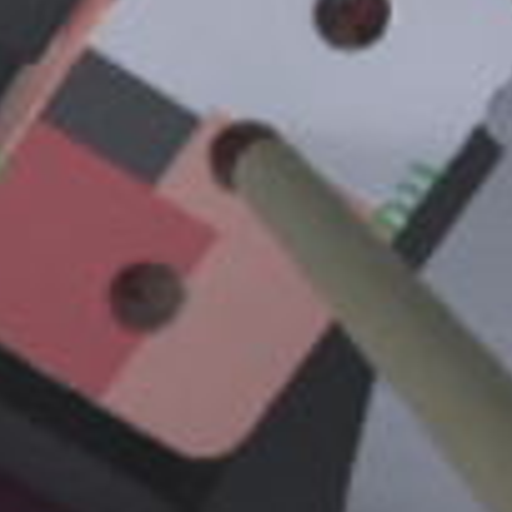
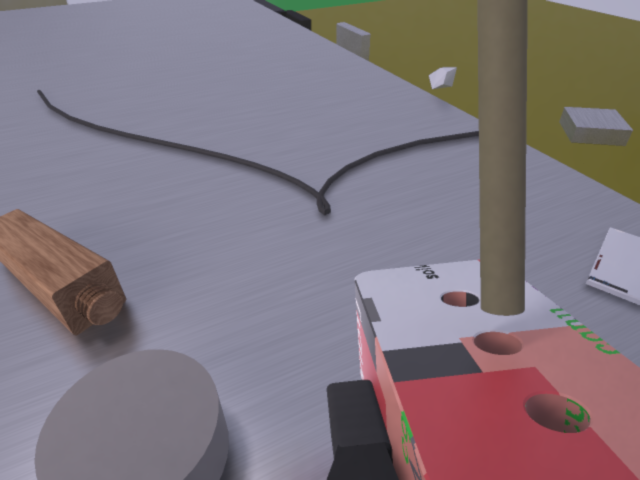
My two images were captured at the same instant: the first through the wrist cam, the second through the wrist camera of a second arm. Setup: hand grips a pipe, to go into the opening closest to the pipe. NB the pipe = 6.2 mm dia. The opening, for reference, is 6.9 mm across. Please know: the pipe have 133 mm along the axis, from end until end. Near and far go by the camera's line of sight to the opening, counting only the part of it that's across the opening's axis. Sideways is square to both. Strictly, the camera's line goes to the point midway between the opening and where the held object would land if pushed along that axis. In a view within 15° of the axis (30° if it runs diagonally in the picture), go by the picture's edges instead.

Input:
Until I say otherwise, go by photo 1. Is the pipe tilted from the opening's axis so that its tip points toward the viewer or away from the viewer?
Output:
away
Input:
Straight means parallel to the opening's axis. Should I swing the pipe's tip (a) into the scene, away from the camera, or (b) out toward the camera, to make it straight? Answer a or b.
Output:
b
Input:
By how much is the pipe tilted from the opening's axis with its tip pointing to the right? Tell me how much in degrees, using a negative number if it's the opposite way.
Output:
-6
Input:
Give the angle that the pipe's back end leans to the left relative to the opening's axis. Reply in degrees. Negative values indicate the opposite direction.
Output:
-6
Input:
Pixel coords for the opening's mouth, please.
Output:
(248, 158)
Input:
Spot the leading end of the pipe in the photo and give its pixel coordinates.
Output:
(269, 174)
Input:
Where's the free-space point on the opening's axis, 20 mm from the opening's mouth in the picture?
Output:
(275, 238)
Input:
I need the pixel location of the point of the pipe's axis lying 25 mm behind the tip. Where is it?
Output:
(337, 251)
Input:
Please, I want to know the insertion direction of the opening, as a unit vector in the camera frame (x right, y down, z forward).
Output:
[-0.06, -0.24, 0.97]
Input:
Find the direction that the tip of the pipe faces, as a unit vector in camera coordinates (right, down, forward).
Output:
[-0.14, -0.15, 0.98]
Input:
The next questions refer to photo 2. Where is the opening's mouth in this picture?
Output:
(497, 341)
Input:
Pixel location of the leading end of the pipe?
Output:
(502, 308)
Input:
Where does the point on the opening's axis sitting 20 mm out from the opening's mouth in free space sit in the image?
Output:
(503, 215)
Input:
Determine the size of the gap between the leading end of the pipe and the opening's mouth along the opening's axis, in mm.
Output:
5.1
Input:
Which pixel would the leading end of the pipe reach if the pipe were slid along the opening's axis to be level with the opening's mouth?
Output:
(500, 337)
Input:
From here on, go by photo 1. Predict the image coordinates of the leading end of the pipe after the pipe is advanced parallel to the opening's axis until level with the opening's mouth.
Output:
(263, 155)
